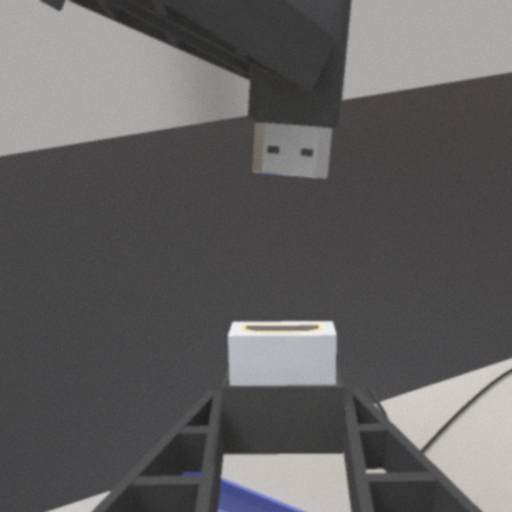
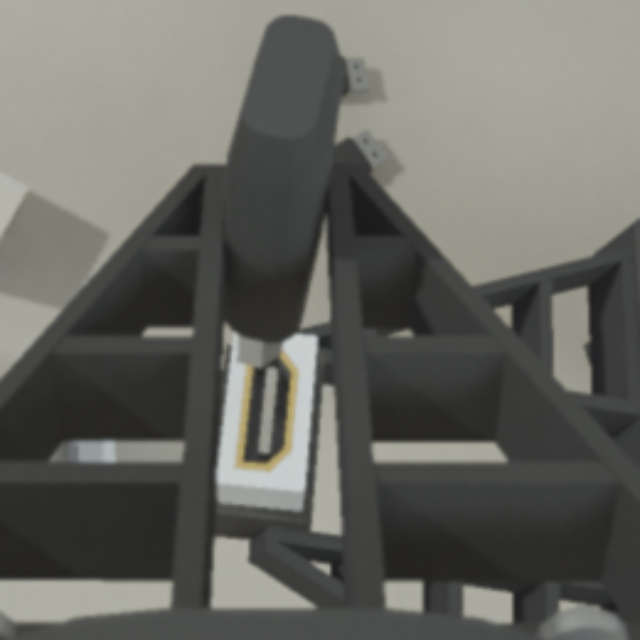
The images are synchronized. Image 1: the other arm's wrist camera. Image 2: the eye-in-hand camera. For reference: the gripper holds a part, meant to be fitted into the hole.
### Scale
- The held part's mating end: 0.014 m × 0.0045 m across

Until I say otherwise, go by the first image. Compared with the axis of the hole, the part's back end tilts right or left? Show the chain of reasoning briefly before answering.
Tip at [289, 175]
20 mm back along its center line: [298, 58]
If it were straight, that would be at [289, 58]
The difference has a component of 9.5 px right
At about 5.65 px/mm, that's 9.5 / 5.65 = 1.7 mm
Its back end leans asin(1.7 / 20) = 5° that way, so its tip points left
Answer: Right
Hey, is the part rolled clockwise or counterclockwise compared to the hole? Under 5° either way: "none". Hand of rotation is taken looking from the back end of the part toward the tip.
Clockwise
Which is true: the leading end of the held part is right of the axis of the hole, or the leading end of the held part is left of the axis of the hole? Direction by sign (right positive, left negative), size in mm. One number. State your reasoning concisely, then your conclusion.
Tip at [289, 175], hole at [282, 328]
Gap along the axis ≈ 29.4 mm
Pushed straight in, it lands at [290, 328]
Its miss has a component of 8.3 px right
Scale that way ≈ 5.05 px/mm
Offset = 8.3 / 5.05 = 1.6 mm
Answer: 1.6
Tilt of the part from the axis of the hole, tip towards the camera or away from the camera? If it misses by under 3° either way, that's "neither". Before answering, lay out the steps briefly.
If it were straight, the part would be seen about 89° from end-on
It's seen about 88° from end-on
Its back end leans 89 - 88 = 1° towards the camera, so its tip points away from the camera
Answer: neither
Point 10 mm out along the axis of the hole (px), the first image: [281, 278]
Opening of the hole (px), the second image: [268, 407]
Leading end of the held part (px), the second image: [271, 310]
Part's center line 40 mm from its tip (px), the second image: [287, 101]
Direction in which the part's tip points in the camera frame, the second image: [-0.03, 0.58, 0.82]
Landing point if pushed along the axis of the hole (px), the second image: [269, 395]
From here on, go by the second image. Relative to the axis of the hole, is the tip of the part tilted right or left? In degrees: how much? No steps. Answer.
Left, 1°
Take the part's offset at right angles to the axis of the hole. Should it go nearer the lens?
Yes
